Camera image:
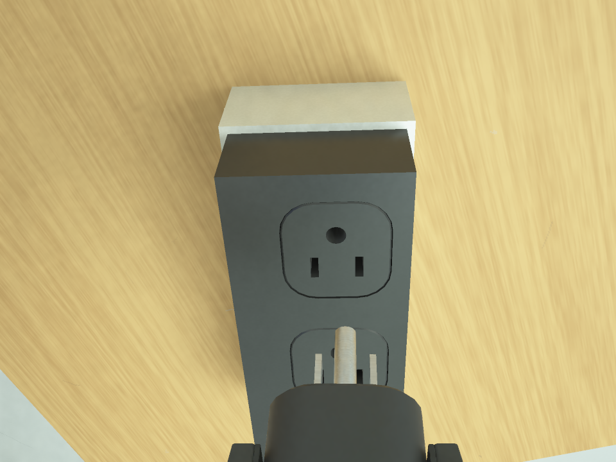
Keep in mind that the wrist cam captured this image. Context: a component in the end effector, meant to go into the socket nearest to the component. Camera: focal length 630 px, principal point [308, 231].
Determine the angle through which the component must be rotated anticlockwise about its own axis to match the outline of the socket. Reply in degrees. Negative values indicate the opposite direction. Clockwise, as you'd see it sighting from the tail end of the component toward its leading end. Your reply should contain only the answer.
0
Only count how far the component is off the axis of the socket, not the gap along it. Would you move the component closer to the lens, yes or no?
Yes
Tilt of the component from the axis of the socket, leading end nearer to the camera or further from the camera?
Nearer
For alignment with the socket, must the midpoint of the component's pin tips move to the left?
Yes
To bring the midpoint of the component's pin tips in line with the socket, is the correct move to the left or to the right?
Left
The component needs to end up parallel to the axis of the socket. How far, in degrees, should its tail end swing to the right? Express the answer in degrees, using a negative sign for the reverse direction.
1
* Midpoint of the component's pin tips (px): [345, 347]
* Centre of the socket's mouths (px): [336, 252]
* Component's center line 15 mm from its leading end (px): [345, 403]
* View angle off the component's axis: 52°
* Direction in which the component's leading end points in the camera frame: [0.05, -0.67, 0.75]
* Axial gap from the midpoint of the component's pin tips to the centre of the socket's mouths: 36 mm
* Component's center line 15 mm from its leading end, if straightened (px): [346, 398]
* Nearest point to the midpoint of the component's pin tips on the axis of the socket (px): [337, 344]
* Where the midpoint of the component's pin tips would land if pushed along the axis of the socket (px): [343, 255]
